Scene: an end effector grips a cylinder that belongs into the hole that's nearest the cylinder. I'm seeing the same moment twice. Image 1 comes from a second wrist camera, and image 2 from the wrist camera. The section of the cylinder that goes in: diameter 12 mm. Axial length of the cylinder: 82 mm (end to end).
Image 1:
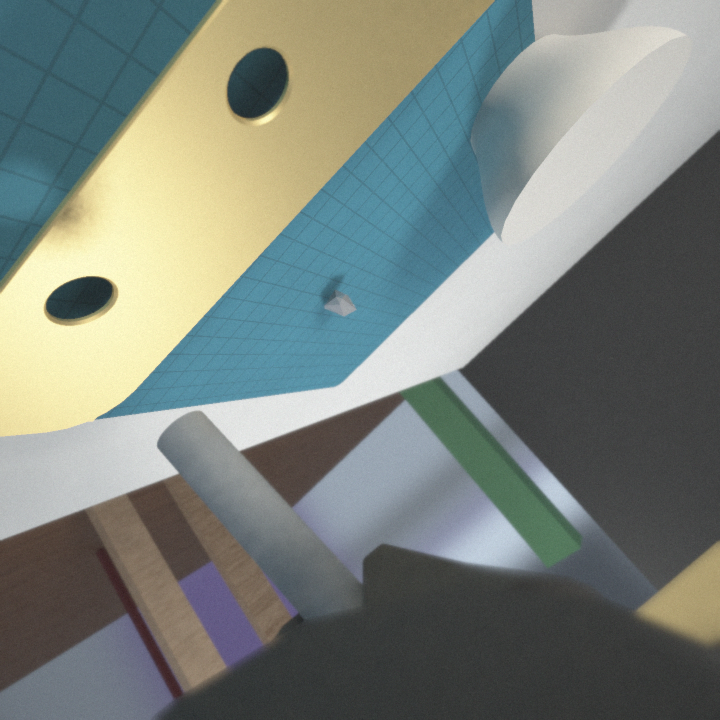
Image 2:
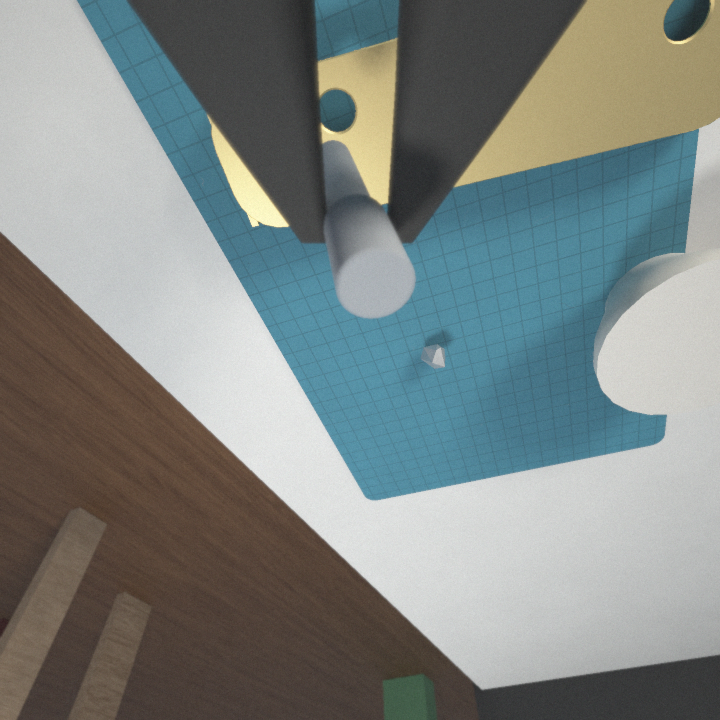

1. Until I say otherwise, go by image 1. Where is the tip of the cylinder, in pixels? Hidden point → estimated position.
(181, 430)
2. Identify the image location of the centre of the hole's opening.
(83, 301)
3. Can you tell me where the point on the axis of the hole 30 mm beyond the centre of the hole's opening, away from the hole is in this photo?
(146, 401)
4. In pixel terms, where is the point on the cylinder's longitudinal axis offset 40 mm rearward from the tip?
(304, 568)
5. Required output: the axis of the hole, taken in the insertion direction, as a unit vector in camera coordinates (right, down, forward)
[-0.62, -0.74, 0.27]
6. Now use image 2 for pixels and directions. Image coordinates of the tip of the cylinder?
(332, 159)
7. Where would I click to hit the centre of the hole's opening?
(336, 111)
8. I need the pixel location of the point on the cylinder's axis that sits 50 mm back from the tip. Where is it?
(353, 219)
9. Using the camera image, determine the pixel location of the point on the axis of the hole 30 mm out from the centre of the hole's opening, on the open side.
(333, 131)
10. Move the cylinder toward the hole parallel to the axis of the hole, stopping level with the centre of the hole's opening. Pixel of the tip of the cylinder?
(336, 131)
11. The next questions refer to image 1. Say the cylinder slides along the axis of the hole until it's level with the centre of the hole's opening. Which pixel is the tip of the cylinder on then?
(103, 311)
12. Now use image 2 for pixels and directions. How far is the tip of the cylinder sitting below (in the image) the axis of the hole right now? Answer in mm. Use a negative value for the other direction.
6.9
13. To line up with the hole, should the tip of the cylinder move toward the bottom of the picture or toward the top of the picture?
Up
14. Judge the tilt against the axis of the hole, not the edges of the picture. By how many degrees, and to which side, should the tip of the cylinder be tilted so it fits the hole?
8.0° to the right
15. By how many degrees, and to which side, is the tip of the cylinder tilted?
8.0° to the left
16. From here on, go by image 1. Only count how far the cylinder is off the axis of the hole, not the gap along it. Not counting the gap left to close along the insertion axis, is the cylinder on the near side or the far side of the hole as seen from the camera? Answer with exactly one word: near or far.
far
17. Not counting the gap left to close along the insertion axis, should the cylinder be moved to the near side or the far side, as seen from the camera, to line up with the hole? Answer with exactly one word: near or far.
near
